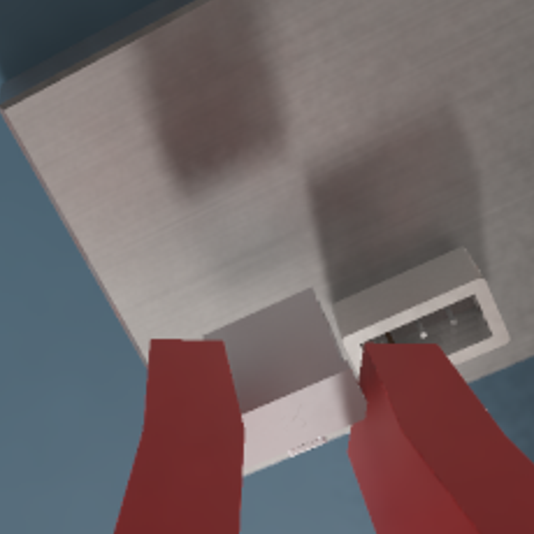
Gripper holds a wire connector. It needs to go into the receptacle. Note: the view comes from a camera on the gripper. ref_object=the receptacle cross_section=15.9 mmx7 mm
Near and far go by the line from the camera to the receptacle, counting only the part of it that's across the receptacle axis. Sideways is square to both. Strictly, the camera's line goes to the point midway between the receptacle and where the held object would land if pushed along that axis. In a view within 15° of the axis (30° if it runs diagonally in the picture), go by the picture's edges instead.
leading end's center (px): [266, 330]
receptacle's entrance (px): [426, 340]
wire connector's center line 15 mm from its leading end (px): [283, 386]
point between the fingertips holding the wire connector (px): [286, 398]
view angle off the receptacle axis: 30°
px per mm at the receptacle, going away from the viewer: 6.5
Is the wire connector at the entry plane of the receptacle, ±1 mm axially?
yes
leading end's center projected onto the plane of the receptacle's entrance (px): [265, 328]
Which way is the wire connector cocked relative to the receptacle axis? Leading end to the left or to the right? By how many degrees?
left, 1°
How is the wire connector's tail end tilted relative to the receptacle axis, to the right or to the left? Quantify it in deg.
right, 1°
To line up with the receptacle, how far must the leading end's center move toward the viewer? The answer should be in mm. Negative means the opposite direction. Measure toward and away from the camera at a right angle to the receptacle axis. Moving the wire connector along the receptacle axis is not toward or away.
-9.6
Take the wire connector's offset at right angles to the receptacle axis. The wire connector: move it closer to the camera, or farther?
Farther
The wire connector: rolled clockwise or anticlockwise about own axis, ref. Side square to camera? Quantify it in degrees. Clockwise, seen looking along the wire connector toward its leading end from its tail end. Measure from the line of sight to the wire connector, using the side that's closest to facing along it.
anticlockwise, 9°
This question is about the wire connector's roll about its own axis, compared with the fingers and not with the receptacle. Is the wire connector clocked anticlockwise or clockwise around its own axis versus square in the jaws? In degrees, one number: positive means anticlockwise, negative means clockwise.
29
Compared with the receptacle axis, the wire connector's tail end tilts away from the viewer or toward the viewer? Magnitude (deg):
away, 1°
